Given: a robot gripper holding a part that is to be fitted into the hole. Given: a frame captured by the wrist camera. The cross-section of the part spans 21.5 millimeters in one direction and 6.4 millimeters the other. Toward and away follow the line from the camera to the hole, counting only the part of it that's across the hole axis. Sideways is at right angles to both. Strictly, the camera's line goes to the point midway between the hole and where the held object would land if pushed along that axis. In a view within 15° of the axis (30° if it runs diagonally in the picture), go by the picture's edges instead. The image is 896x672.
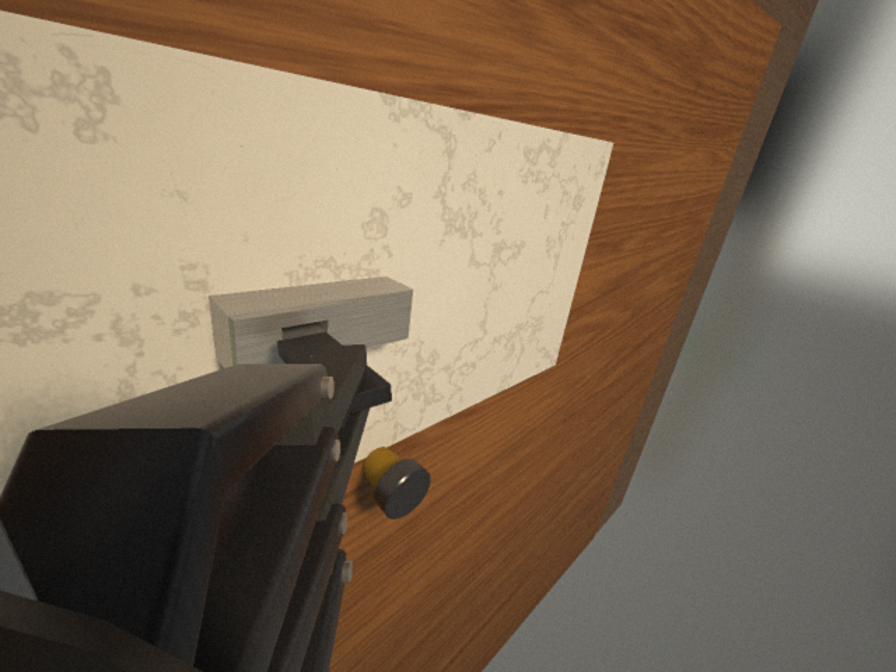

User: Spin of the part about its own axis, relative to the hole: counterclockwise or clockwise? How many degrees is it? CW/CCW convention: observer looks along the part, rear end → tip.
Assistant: counterclockwise, 3°
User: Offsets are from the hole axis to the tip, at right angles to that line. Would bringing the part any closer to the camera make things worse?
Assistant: Yes
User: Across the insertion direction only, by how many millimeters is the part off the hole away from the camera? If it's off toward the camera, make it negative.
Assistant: -3.1 mm
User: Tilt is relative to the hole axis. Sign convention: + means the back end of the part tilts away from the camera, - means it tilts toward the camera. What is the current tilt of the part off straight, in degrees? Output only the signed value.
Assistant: -12
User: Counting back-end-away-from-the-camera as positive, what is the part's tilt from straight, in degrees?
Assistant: -12 degrees
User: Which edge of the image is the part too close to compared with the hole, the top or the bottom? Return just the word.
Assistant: bottom
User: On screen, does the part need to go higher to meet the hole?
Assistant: Yes
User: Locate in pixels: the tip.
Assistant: (302, 342)
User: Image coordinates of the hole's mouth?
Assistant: (305, 330)
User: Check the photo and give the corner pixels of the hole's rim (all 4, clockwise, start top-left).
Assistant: (281, 328), (328, 319), (327, 333), (282, 342)
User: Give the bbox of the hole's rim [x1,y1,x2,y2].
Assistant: [281, 319, 328, 342]
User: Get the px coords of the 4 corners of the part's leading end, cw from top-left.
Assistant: (276, 340), (325, 331), (327, 344), (278, 354)
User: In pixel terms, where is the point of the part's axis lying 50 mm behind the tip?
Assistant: (343, 384)
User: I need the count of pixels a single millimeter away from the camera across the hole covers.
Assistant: 1.8
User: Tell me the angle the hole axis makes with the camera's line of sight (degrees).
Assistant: 35°
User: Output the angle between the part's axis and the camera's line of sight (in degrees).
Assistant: 23°
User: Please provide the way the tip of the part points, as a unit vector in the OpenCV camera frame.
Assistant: [-0.57, -0.27, 0.78]
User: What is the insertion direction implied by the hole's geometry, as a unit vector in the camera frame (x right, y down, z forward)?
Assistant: [-0.68, -0.38, 0.63]
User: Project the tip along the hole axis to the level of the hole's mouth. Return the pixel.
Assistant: (293, 335)
